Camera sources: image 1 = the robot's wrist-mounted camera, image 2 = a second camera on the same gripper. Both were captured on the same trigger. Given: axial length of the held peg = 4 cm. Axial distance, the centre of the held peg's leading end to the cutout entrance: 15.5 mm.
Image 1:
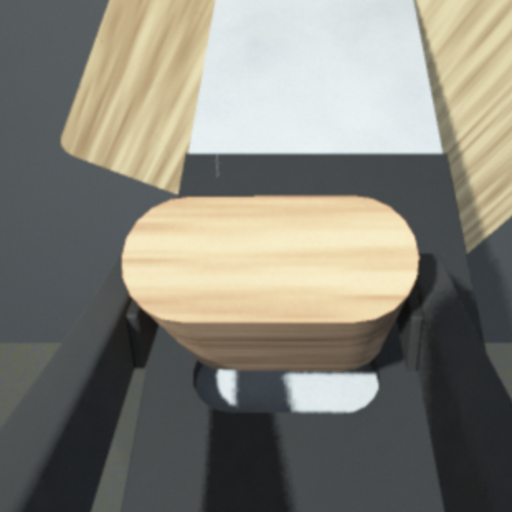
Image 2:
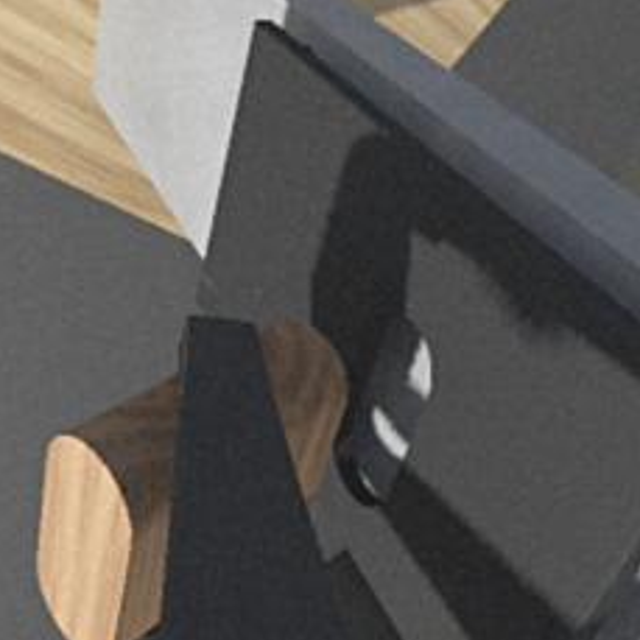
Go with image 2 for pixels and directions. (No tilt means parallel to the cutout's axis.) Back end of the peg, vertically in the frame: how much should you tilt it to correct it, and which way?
17°, up
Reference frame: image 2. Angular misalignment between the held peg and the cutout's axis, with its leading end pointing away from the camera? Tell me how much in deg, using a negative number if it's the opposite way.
14
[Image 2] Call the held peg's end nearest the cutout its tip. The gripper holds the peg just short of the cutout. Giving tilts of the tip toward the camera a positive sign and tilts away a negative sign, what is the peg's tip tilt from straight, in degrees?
-14°
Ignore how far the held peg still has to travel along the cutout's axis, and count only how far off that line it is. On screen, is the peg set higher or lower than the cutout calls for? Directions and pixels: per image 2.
higher
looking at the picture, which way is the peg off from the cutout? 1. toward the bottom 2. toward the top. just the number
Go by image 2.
2
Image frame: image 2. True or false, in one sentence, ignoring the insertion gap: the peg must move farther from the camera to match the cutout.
False, it must not move farther from the camera.
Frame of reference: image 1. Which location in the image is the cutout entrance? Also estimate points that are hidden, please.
(286, 374)
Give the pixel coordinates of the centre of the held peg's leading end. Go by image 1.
(284, 325)
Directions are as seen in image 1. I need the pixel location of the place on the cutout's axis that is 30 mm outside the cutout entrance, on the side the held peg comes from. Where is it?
(282, 281)
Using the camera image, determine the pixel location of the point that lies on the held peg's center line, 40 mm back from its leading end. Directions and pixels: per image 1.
(268, 257)
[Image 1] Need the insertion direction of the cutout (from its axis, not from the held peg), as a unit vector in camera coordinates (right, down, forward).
[0.02, 0.65, 0.76]
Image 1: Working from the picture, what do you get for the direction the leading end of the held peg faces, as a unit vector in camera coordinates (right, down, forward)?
[0.04, 0.32, 0.95]
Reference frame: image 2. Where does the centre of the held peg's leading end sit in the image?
(287, 420)
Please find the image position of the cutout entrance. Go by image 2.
(377, 411)
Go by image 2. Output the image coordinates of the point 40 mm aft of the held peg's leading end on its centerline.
(80, 553)
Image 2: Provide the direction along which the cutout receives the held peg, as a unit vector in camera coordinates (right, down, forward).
[0.93, -0.06, 0.36]
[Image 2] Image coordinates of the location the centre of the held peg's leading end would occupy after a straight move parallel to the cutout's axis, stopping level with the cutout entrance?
(373, 406)
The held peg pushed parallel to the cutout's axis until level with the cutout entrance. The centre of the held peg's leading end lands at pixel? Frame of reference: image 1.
(286, 369)
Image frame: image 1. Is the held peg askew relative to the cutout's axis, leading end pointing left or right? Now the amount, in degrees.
right, 2 degrees
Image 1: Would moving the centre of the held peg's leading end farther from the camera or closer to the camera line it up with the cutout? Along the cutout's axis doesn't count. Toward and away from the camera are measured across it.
closer
